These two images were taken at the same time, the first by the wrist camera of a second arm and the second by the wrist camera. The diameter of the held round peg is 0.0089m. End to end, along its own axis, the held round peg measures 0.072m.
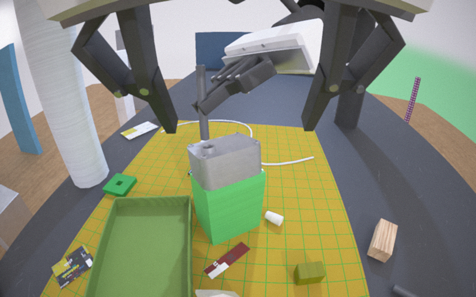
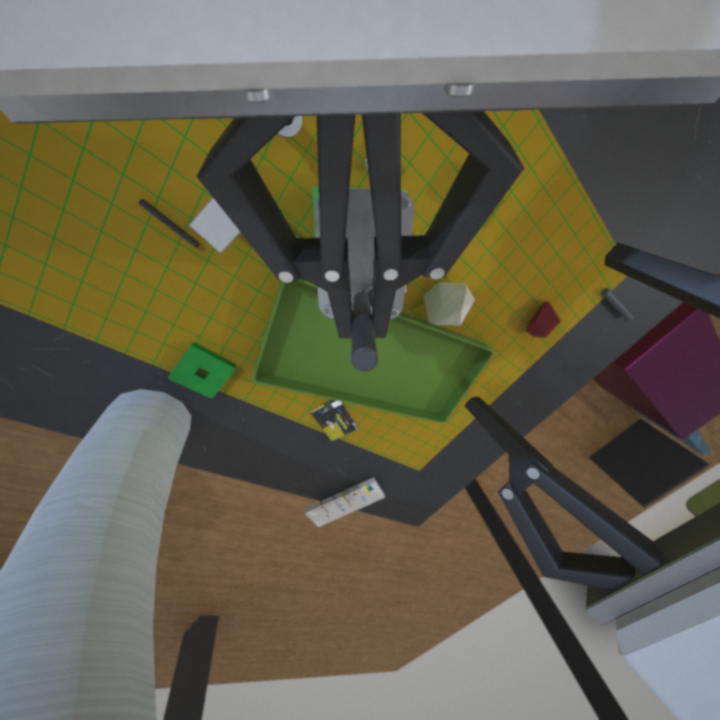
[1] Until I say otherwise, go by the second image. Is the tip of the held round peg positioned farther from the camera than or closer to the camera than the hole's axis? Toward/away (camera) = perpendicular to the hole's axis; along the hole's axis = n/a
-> Closer
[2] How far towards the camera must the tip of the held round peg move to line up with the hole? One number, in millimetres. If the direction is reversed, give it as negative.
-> -1.5
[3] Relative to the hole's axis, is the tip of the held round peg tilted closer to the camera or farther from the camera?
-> Farther
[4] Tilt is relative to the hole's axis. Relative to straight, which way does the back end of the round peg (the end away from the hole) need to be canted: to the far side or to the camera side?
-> Far side
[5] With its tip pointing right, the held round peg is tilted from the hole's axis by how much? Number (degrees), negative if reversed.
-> -1
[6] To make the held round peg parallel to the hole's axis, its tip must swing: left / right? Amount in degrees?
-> 1° right
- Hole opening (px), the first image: (207, 146)
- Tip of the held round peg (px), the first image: (205, 139)
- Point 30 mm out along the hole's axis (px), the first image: (203, 115)
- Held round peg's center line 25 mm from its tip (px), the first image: (203, 114)
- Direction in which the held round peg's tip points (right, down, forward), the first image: [0.03, 0.94, 0.35]
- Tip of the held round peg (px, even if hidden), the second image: (361, 299)
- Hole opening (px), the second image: (374, 298)
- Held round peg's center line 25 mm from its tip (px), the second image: (361, 314)
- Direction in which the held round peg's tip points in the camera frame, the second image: [-0.01, -0.46, 0.89]
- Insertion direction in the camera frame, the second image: [0.00, -0.51, 0.86]
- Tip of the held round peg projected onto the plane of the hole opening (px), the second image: (361, 296)
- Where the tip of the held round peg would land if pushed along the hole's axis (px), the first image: (205, 144)
